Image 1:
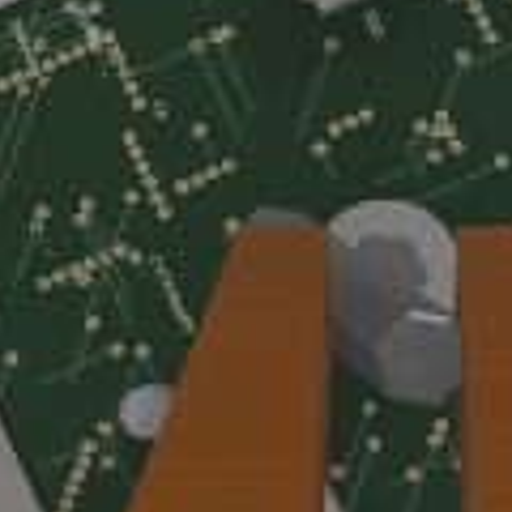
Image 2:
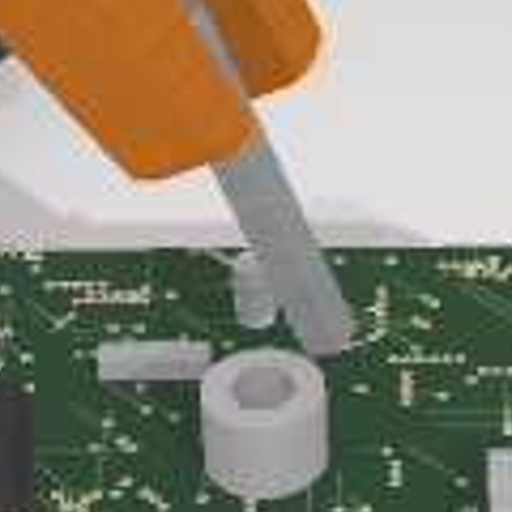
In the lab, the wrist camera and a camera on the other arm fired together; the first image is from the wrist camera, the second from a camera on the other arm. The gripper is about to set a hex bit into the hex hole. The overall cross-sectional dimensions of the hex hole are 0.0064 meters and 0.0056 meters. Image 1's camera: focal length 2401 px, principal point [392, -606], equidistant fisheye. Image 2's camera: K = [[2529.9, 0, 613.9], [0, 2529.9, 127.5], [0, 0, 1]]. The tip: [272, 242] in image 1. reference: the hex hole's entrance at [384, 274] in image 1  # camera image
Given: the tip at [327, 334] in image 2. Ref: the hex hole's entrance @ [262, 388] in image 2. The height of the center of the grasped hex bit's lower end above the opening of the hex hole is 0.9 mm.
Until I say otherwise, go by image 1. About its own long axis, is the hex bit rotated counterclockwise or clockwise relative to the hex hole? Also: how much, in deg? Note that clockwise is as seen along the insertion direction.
6° clockwise

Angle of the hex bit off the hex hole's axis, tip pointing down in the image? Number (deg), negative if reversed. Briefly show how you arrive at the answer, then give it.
Tip at [272, 242]
30 mm back along its center line: [376, 322]
If it were straight, that would be at [234, 240]
The difference has a component of 81.4 px down in the image
At about 16.63 px/mm, that's 81.4 / 16.63 = 4.9 mm
Its tail end leans asin(4.9 / 30) = 9° that way, so its tip points up in the image
Answer: -9

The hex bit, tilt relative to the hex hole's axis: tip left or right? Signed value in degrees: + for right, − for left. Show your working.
Tip at [272, 242]
30 mm back along its center line: [376, 322]
If it were straight, that would be at [234, 240]
The difference has a component of 140.9 px right
At about 16.98 px/mm, that's 140.9 / 16.98 = 8.3 mm
Its tail end leans asin(8.3 / 30) = 16° that way, so its tip points left
Answer: -16

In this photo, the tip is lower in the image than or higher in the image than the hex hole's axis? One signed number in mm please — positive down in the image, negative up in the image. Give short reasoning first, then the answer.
Tip at [272, 242], hex hole at [384, 274]
Gap along the axis ≈ 0.9 mm
Pushed straight in, it lands at [273, 242]
Its miss has a component of 31.8 px up in the image
Scale that way ≈ 13.76 px/mm
Offset = 31.8 / 13.76 = 2.3 mm
Answer: -2.3

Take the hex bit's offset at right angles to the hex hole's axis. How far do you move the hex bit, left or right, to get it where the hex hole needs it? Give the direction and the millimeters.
8.0 mm right

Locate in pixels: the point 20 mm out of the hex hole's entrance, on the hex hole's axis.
[375, 277]

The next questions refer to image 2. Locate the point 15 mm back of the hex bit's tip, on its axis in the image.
[275, 227]

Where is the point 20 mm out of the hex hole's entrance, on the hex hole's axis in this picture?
[252, 206]

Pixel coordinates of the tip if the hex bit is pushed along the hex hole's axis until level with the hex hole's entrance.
[327, 342]

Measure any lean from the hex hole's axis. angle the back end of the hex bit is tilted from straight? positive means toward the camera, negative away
+10°
